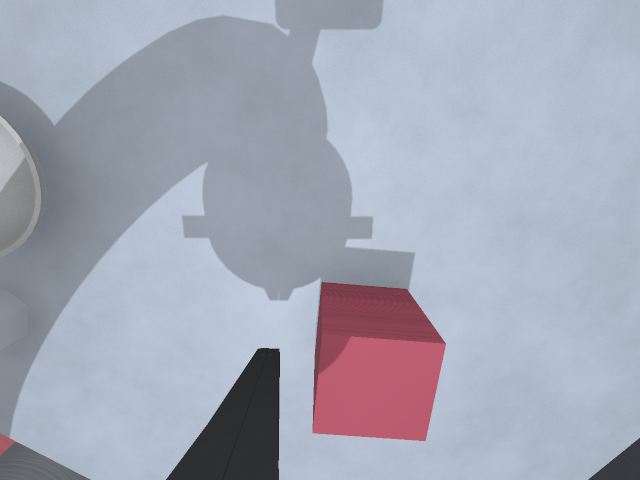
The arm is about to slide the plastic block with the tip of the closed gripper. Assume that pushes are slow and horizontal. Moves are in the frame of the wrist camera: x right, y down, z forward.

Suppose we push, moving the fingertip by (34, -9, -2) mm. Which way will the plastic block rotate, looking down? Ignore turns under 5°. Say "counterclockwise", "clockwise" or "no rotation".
clockwise

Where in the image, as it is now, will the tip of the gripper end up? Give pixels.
(331, 336)
